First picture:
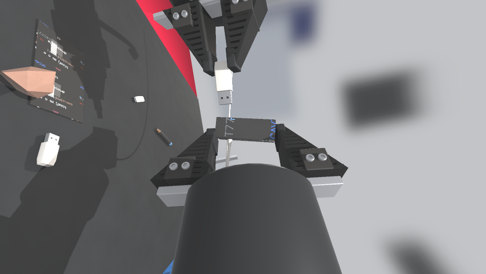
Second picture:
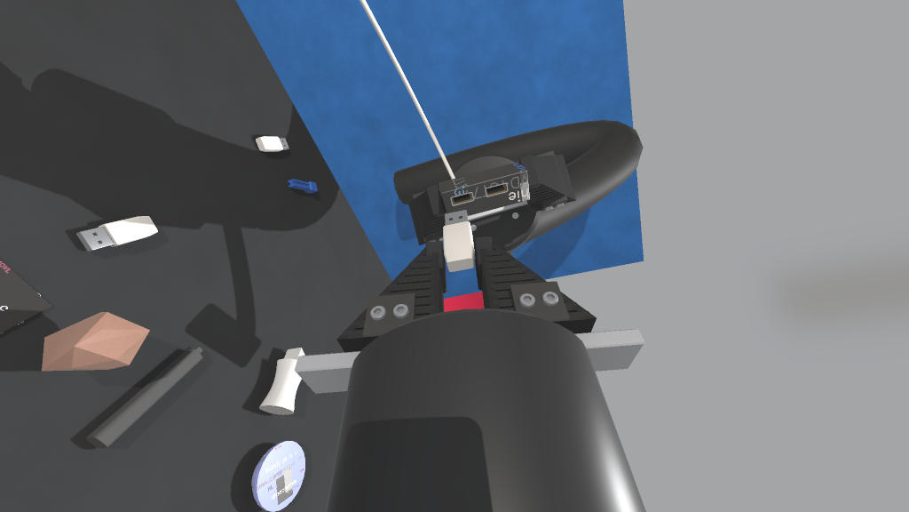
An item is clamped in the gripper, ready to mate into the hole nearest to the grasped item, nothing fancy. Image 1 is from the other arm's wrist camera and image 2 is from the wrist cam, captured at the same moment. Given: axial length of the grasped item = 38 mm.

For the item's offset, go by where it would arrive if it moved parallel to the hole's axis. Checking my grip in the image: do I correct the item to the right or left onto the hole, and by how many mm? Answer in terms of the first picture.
Right, 6 mm
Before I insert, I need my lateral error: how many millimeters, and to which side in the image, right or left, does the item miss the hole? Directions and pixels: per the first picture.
6 mm, left
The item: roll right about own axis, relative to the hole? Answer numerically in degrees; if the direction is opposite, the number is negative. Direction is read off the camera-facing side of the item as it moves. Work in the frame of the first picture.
1
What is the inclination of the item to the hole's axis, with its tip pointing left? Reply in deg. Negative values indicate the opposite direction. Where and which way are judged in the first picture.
-10
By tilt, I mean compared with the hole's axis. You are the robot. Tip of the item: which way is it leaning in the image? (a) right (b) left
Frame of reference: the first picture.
a
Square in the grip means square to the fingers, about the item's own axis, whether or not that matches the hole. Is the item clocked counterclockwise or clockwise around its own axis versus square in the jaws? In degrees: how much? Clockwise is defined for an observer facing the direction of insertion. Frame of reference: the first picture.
8 degrees counterclockwise
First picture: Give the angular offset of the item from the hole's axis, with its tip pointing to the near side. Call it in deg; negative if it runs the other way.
-10
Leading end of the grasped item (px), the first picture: x=225, y=104
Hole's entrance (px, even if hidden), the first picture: x=231, y=120
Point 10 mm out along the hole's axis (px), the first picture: x=232, y=109
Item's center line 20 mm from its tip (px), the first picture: x=223, y=82
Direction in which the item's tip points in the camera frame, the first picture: [0.09, 0.99, 0.07]
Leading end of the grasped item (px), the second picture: x=456, y=214
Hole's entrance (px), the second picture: x=462, y=199
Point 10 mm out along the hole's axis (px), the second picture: x=465, y=205
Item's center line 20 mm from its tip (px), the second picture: x=458, y=239
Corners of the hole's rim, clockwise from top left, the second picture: x=451, y=198, x=471, y=192, x=473, y=200, x=453, y=205
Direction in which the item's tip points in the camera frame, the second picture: [-0.05, -0.71, 0.70]
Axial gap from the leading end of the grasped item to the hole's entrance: 15 mm
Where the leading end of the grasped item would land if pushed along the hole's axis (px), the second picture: x=452, y=204
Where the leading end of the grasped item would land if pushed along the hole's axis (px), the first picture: x=224, y=119
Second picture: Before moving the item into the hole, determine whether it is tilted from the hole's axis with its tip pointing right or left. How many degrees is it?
9 degrees right
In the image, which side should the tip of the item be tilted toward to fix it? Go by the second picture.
Left
